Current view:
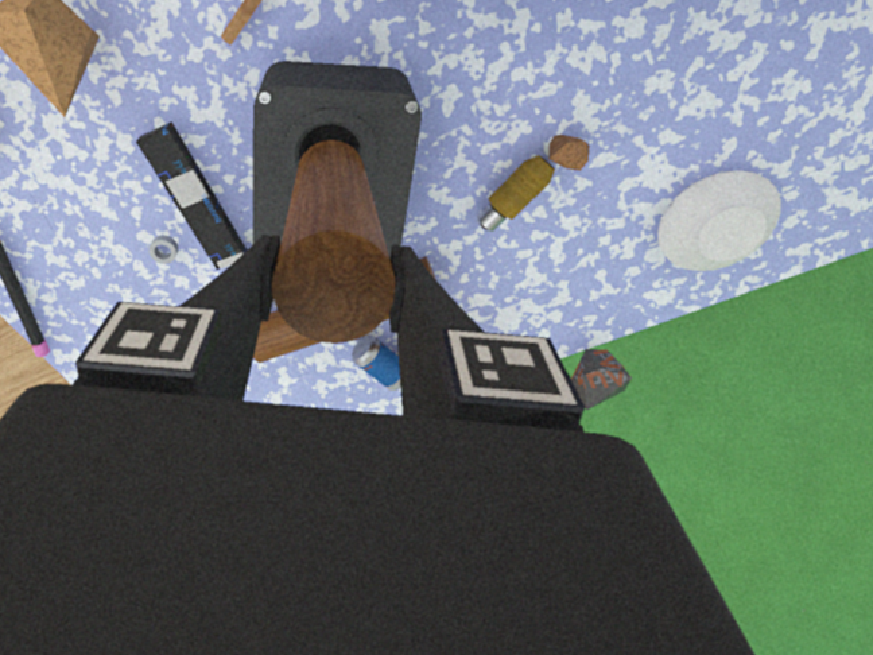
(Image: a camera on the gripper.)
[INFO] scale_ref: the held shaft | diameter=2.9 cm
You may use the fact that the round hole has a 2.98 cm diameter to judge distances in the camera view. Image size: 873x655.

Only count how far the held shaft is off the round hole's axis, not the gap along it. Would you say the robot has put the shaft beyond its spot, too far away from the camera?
No
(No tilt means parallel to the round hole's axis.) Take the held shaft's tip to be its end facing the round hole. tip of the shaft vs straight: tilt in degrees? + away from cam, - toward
+11°
